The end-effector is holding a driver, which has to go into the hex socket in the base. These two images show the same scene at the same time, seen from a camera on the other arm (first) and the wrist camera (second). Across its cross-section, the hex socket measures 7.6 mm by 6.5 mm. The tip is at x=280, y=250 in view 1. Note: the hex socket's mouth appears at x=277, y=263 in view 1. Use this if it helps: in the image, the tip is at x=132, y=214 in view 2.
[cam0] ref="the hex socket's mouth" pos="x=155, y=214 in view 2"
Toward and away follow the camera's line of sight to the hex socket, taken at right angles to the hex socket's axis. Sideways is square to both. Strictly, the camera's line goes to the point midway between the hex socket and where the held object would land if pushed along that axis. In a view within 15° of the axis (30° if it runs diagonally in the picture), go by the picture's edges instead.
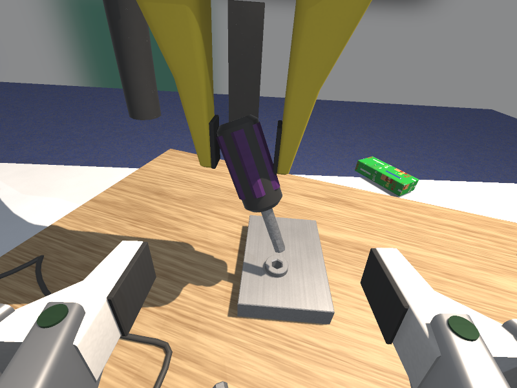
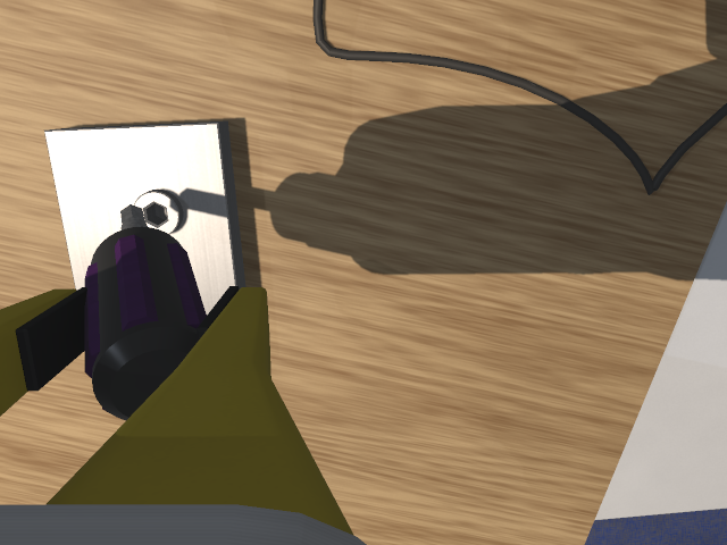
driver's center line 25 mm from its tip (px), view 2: x=138, y=251
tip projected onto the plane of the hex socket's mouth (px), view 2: x=153, y=204
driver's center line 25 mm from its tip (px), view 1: x=268, y=215
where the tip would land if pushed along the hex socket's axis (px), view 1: x=277, y=268
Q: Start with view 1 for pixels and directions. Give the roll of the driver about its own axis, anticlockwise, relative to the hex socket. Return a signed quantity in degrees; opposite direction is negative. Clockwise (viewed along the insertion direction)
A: -2
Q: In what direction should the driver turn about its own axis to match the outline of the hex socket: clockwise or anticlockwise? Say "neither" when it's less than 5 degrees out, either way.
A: neither
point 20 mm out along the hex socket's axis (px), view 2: x=131, y=227
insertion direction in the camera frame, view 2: [0.01, -0.29, 0.96]
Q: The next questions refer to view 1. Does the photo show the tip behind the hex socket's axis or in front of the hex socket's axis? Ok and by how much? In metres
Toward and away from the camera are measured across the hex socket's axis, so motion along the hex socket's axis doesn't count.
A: 0.0034 m in front
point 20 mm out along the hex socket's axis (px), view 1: x=280, y=242
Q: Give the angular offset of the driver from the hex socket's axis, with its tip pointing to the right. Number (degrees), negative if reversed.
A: +24
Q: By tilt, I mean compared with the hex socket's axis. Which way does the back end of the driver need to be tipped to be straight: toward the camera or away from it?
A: The back end needs to be tipped toward the camera.
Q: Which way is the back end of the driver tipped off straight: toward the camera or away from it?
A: The back end is tipped away from the camera.
